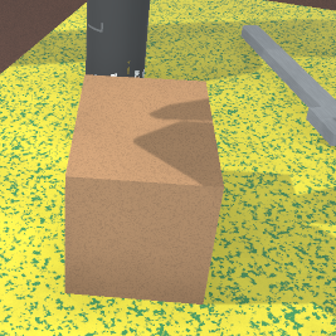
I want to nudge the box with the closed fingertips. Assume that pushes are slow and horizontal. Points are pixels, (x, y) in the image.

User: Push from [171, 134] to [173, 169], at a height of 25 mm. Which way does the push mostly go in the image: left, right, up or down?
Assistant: down

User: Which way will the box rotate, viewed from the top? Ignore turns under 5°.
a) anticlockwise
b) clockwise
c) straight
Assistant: b
